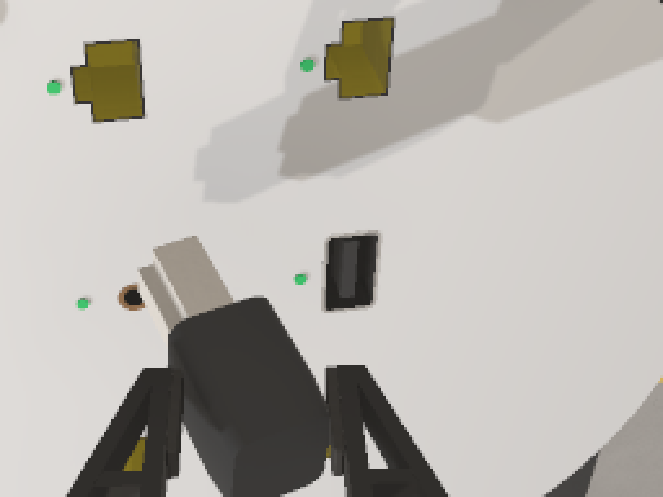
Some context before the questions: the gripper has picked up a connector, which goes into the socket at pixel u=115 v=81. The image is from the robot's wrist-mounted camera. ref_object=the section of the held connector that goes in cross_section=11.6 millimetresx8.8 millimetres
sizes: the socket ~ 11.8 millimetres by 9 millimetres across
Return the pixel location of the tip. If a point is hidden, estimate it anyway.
[173, 267]
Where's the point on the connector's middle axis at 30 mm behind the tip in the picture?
[264, 434]
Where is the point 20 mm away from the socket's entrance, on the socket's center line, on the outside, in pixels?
[126, 163]
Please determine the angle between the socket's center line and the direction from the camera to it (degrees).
30 degrees
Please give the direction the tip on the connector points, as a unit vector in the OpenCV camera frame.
[-0.41, -0.68, 0.60]
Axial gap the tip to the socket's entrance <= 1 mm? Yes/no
No
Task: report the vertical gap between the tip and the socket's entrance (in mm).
12 mm
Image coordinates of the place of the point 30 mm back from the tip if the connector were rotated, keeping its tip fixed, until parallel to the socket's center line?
[201, 424]
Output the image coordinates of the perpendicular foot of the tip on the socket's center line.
[122, 130]
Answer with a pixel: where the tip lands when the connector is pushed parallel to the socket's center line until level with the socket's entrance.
[164, 216]
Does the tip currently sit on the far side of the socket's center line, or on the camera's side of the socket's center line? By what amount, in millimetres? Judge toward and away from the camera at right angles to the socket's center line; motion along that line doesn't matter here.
Far side, 24 mm
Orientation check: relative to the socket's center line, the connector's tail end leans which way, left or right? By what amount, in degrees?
Right, 15 degrees
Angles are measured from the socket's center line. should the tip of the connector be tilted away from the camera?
yes
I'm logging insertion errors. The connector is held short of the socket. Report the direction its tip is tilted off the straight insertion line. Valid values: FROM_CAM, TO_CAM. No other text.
TO_CAM
